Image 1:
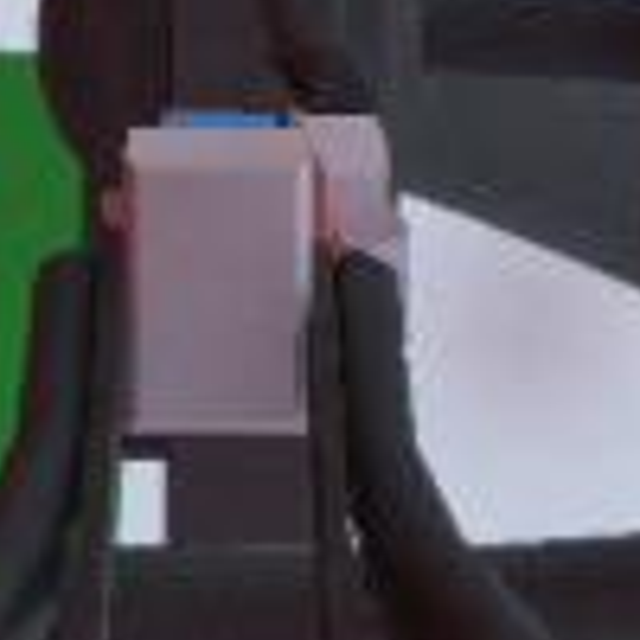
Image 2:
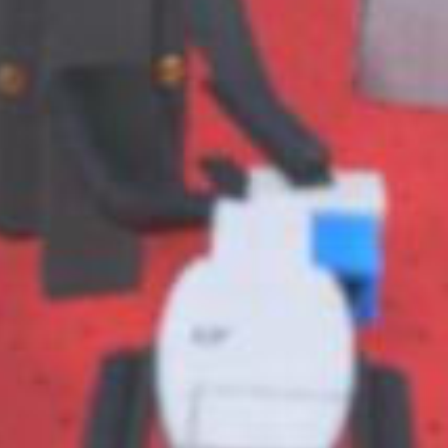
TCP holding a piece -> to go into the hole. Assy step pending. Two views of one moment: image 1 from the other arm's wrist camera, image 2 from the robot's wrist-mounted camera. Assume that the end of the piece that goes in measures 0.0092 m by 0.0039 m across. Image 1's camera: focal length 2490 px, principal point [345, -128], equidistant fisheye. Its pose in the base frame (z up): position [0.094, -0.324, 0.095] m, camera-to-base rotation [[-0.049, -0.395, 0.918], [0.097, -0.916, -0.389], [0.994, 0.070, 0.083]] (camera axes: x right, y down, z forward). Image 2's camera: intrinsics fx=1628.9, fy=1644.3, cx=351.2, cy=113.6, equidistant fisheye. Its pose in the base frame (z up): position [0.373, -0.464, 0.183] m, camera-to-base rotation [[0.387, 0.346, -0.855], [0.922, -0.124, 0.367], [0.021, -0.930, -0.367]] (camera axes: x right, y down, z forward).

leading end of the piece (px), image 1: [381, 297]
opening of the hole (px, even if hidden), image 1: [217, 209]
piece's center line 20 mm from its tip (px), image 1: [345, 241]
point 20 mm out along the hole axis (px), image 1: [218, 153]
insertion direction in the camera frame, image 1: [0.05, 0.07, -1.00]
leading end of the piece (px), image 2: [262, 220]
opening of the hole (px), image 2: [320, 295]
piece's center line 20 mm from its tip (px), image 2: [257, 322]
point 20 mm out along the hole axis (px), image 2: [329, 387]
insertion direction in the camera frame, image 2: [-0.06, -0.34, 0.94]
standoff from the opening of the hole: 5.5 mm
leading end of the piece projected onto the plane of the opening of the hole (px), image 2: [261, 199]
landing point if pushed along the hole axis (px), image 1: [386, 317]
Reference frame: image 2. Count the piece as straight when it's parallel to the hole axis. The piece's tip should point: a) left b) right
a
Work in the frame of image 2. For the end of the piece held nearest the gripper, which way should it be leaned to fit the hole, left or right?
right
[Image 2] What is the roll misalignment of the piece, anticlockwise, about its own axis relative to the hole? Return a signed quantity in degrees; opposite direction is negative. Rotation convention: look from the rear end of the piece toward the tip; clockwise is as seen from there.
0
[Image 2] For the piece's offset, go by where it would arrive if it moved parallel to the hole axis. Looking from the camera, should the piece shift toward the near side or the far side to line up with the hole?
Far side
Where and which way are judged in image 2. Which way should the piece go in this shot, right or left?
It should go right.
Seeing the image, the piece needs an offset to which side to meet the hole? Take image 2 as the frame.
The right
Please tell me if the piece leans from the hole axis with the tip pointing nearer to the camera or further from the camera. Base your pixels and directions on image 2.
nearer
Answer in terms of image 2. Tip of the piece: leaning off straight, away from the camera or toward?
Toward
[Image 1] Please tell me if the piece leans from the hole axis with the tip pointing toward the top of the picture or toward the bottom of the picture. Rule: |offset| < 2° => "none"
none
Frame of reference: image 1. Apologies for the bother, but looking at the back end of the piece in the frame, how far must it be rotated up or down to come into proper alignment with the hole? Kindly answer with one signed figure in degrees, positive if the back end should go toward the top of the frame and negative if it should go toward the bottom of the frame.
+2°
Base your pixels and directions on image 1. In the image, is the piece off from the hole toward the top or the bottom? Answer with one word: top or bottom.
bottom
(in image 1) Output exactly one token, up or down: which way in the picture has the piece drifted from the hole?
down
